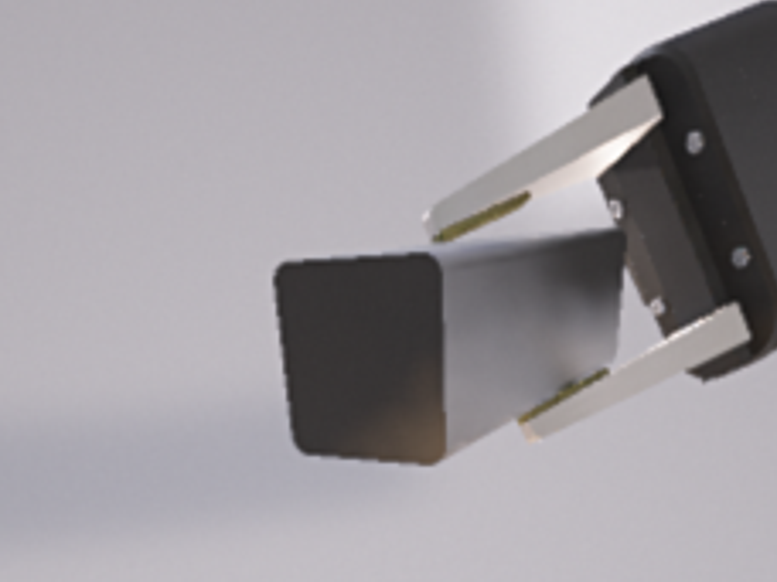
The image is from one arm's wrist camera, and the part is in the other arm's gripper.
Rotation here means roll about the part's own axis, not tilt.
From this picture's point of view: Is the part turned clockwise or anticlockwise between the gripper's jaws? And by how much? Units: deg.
clockwise, 29°
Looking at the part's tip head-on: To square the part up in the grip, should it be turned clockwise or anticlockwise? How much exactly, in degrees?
anticlockwise, 29°
